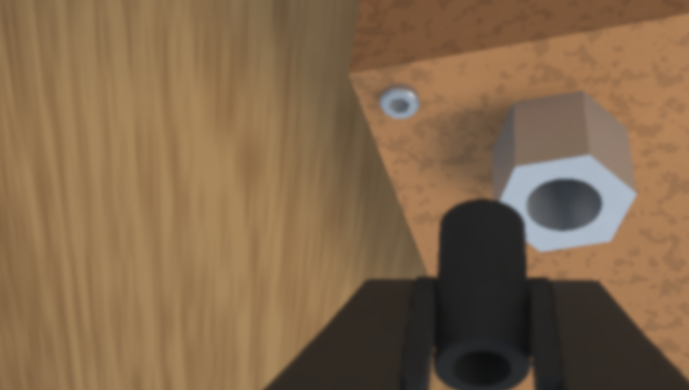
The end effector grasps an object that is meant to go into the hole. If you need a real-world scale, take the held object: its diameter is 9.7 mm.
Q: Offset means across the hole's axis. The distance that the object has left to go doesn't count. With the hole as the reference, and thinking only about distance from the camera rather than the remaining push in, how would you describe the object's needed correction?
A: Further from the camera
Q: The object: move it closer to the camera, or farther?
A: Farther
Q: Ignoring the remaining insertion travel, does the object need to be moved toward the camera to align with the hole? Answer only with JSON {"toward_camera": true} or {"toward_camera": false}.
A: {"toward_camera": false}
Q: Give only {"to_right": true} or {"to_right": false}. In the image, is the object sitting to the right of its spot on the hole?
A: {"to_right": false}
